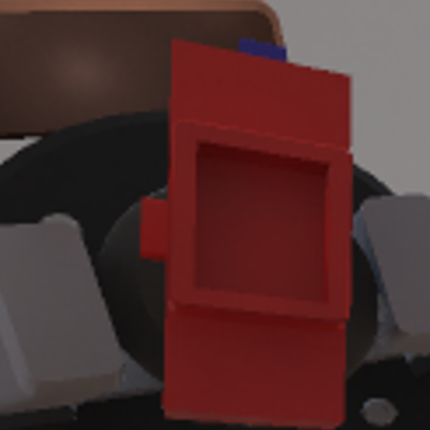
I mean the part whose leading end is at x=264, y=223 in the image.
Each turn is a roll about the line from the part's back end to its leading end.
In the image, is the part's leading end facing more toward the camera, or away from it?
Toward

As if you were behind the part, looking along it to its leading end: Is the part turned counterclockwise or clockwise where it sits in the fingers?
Counterclockwise
